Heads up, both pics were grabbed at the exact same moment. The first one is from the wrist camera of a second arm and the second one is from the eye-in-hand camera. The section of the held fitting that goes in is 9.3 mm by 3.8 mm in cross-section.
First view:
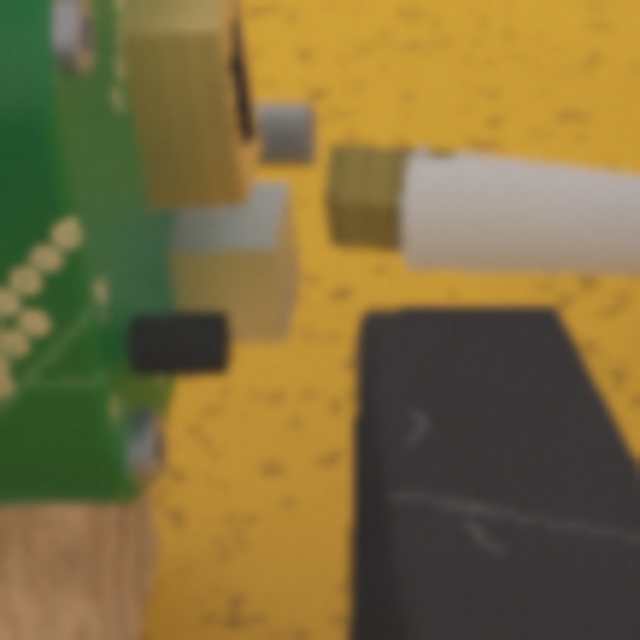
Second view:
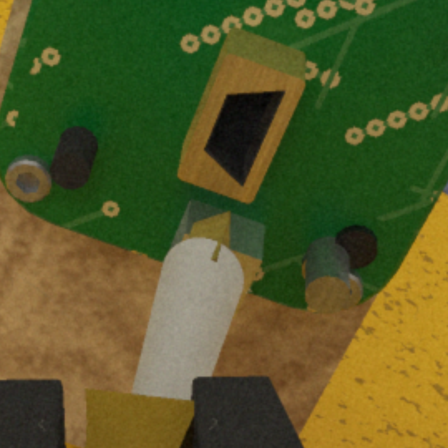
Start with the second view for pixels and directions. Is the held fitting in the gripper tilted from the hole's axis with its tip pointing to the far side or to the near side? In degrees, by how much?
3.5° to the near side

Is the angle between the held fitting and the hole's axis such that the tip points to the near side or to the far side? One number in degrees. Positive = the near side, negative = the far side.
3.5

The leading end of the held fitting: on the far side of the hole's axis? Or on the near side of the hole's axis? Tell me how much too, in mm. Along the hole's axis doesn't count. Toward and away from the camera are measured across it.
10.8 mm to the far side

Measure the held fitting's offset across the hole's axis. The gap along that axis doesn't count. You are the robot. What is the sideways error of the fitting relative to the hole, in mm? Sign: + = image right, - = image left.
-1.4 mm

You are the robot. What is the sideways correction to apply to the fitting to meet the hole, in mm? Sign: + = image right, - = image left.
+1.4 mm

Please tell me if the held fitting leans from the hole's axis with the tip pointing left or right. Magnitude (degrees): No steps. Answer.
5.4° right

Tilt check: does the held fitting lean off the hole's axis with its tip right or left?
right

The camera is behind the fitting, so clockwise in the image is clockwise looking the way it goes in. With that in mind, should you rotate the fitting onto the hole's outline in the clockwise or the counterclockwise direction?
Rotate it in the clockwise direction.

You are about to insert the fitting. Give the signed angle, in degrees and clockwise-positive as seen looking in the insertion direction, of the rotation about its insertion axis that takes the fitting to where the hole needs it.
+20.0°
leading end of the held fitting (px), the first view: (330, 202)
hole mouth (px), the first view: (240, 87)
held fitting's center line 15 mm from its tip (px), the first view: (539, 218)
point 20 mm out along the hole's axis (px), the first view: (527, 74)
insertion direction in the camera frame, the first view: [-0.97, 0.02, 0.23]
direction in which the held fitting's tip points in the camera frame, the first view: [-0.97, -0.09, 0.24]
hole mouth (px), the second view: (239, 131)
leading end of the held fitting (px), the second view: (212, 245)
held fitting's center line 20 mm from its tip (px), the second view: (176, 362)
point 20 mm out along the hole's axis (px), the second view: (228, 229)
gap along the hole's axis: 5.0 mm
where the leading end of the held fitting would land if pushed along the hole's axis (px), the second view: (215, 221)
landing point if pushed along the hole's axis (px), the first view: (262, 205)

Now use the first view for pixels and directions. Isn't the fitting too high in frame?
No

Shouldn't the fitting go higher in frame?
Yes
